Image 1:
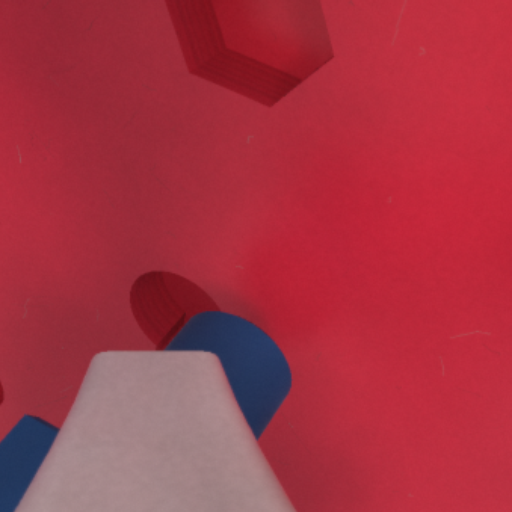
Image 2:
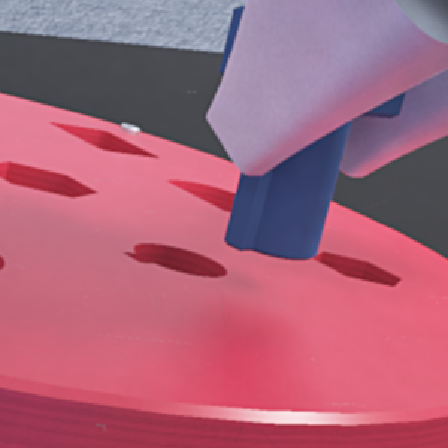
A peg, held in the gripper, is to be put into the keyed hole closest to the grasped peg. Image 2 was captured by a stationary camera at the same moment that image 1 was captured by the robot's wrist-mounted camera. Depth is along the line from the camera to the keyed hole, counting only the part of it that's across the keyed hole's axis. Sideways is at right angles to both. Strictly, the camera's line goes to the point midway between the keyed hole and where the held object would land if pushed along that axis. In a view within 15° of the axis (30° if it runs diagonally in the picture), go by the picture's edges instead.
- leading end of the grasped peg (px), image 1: [238, 356]
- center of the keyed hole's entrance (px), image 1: [178, 319]
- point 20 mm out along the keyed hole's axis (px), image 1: [105, 402]
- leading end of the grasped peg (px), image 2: [271, 246]
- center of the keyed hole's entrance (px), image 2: [181, 260]
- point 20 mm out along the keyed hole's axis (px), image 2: [210, 158]
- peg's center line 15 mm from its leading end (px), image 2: [291, 168]
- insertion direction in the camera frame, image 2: [-0.30, 0.94, 0.17]
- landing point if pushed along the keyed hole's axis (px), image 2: [259, 286]
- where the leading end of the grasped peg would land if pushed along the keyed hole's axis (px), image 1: [264, 322]

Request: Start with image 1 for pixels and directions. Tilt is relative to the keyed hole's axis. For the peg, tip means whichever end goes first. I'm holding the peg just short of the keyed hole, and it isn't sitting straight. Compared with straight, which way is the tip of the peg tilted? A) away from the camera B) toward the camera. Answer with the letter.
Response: B

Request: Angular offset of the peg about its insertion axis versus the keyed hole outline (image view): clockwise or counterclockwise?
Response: counterclockwise

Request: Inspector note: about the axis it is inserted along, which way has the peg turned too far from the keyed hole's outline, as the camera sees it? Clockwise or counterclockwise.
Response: counterclockwise

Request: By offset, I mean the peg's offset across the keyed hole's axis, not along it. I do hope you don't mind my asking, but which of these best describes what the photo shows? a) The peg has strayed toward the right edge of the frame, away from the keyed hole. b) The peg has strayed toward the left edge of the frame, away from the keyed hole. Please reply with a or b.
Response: a

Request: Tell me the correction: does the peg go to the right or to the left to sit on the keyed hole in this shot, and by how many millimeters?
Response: To the left, 10.3 millimeters

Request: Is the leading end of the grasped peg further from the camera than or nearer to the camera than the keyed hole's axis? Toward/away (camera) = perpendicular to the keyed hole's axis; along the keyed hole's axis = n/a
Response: nearer

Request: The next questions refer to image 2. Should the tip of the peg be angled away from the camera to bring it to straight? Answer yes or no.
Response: no

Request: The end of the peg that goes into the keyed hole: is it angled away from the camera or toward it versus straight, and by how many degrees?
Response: Away from the camera, 1.8°
